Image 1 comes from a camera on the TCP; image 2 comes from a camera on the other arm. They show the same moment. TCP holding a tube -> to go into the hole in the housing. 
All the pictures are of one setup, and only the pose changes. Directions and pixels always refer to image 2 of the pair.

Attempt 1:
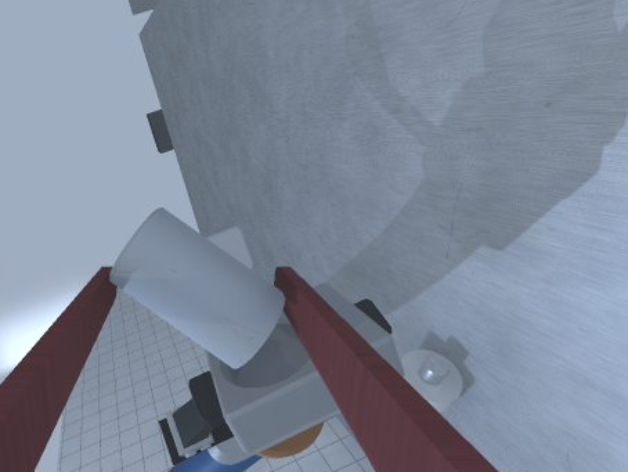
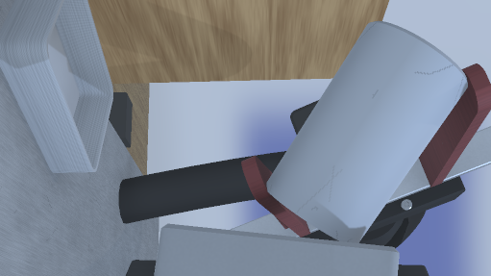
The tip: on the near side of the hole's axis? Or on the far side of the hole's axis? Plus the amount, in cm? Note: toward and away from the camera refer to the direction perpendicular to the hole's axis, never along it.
far side, 0.2 cm

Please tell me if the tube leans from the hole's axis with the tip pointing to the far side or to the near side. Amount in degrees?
far side, 19°
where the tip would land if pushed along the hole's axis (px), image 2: (306, 251)

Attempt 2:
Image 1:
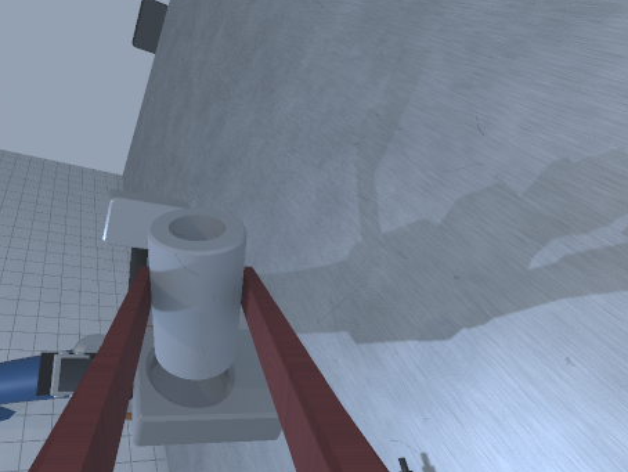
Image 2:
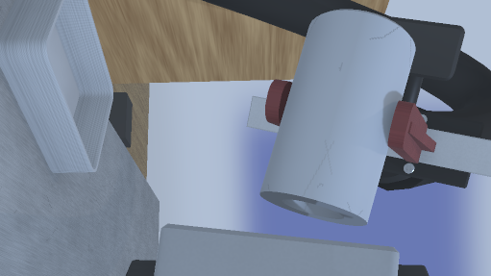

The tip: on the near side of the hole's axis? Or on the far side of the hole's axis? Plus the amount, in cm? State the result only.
0.0 cm

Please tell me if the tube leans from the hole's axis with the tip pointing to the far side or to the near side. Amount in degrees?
far side, 3°
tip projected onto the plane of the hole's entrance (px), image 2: (308, 250)

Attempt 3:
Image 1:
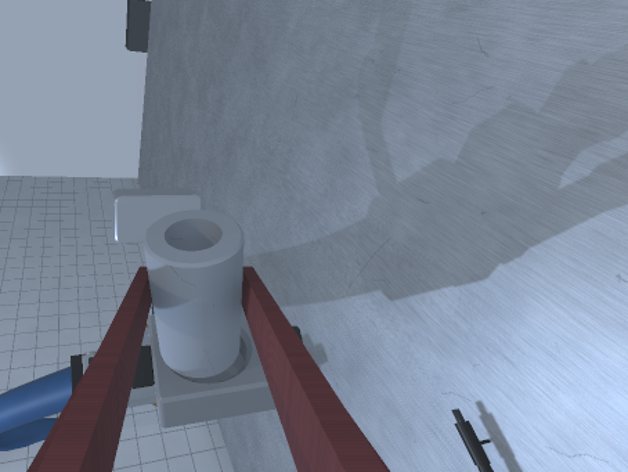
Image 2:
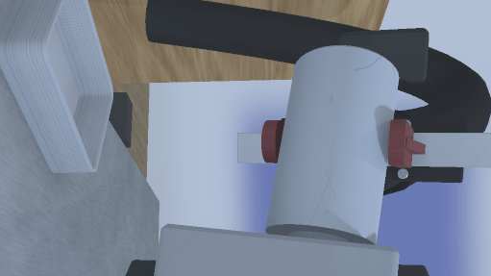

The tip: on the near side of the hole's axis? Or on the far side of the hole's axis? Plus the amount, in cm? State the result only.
far side, 0.1 cm

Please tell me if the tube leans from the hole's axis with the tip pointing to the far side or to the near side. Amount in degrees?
near side, 3°
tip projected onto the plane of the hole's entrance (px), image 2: (318, 251)

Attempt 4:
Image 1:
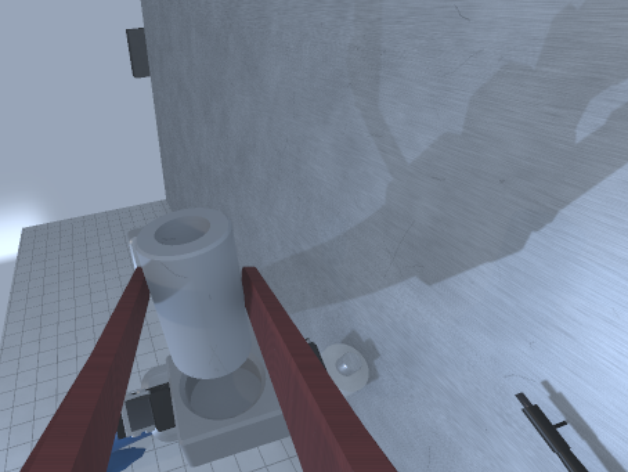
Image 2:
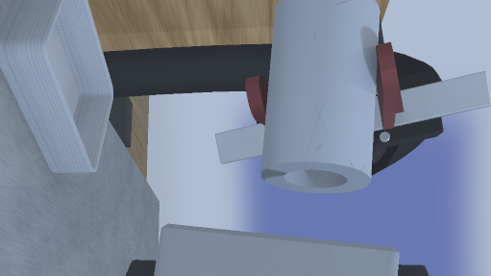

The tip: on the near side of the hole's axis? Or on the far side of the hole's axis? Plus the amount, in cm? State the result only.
0.0 cm

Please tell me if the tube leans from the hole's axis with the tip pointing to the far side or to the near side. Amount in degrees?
near side, 1°
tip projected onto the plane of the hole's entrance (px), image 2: (307, 250)
